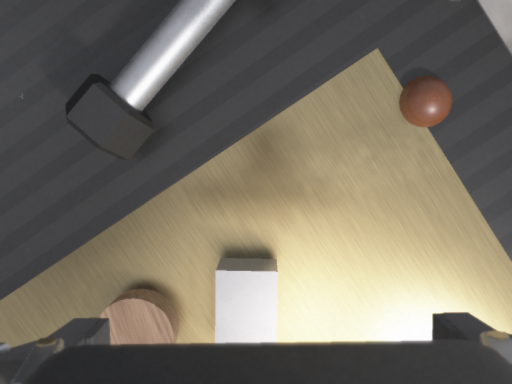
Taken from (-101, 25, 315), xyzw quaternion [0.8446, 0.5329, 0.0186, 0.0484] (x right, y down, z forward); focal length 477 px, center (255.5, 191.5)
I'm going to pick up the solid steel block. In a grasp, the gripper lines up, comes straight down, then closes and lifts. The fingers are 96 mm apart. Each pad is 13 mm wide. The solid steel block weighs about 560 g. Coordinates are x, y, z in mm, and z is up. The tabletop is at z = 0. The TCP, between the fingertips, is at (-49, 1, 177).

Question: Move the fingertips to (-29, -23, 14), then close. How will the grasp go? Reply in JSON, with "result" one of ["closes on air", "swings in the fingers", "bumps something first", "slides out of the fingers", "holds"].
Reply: {"result": "holds"}

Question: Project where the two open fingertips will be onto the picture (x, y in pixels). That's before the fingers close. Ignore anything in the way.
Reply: (173, 277) and (321, 275)

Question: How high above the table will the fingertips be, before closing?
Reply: 14 mm

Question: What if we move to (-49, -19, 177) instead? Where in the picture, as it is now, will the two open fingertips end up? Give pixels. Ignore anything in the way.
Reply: (52, 365) and (369, 361)
